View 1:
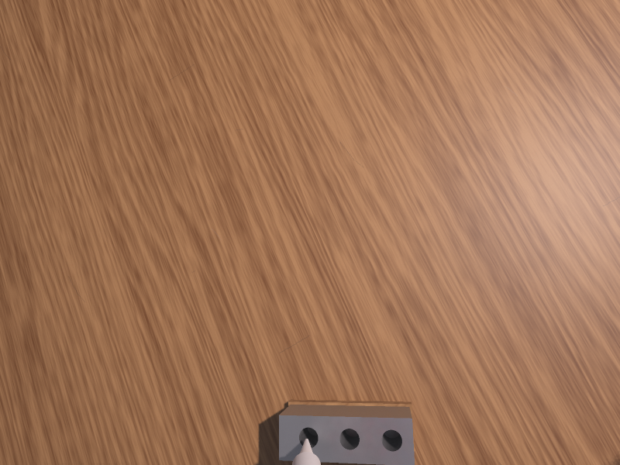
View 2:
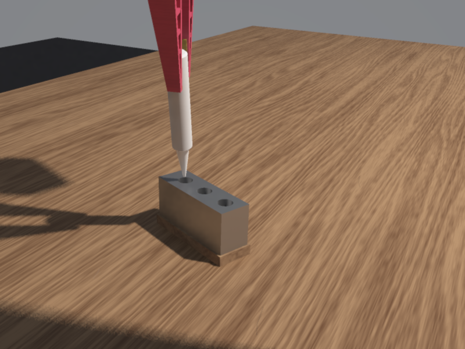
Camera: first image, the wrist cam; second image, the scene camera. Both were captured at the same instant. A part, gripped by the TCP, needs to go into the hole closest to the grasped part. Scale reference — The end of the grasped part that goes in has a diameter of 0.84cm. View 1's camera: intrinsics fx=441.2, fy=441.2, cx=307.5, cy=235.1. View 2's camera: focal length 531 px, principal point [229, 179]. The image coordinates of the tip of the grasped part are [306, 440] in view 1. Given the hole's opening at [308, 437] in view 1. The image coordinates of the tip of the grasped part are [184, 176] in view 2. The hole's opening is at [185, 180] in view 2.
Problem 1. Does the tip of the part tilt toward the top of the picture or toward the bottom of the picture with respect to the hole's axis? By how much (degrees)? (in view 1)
10° up
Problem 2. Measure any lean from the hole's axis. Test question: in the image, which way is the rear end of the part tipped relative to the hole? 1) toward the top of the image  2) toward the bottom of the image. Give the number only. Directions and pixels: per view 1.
2
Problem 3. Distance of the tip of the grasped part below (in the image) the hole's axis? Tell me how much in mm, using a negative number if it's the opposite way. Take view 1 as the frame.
0.5
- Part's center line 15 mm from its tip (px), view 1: [306, 456]
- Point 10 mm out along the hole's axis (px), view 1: [304, 443]
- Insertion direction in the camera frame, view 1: [0.17, 0.18, 0.97]
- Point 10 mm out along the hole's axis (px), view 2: [185, 165]
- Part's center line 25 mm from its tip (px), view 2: [182, 142]
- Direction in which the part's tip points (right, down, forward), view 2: [0.00, 0.79, 0.62]
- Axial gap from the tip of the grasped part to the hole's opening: 2.6 mm
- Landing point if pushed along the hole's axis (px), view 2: [184, 180]
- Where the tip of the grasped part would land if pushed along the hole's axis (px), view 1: [307, 438]
